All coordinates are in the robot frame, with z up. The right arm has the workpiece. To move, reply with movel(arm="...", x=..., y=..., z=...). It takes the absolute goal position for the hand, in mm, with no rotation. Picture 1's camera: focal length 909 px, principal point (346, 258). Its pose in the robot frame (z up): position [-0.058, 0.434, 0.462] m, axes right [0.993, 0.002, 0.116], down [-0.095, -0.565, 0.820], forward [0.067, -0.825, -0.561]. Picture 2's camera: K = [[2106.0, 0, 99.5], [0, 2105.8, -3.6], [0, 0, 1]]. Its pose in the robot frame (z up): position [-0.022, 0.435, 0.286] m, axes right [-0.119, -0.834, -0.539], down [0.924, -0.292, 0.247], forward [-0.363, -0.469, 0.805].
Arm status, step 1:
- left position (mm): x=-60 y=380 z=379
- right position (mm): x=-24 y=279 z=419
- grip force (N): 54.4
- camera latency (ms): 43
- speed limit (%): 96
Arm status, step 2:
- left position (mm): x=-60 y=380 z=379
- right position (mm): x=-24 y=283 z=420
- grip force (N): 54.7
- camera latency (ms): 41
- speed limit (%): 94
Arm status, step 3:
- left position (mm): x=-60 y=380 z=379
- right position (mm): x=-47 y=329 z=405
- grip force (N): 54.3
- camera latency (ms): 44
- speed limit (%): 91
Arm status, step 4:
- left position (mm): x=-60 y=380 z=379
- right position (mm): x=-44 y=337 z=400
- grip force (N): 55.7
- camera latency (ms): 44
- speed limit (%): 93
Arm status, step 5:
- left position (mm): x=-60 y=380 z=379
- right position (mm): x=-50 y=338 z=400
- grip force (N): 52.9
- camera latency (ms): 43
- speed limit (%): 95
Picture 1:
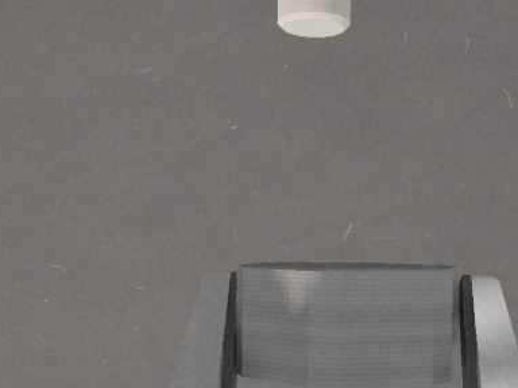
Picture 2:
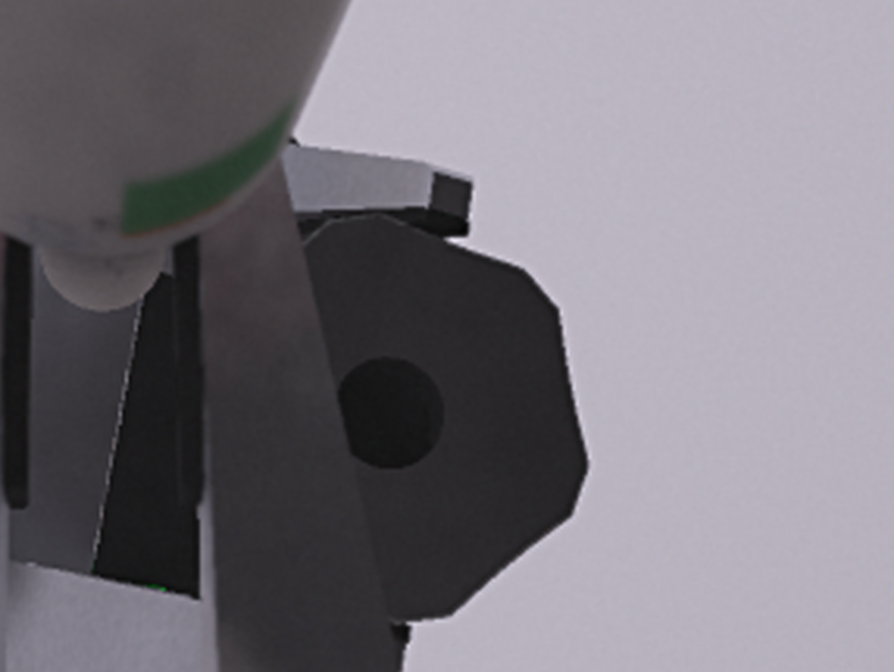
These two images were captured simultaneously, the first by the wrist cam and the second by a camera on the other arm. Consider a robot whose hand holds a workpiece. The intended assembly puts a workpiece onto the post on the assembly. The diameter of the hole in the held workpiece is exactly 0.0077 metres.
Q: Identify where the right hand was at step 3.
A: x=-47 y=329 z=405
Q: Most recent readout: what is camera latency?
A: 43 ms
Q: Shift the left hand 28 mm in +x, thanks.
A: movel(arm="left", x=-32, y=380, z=379)
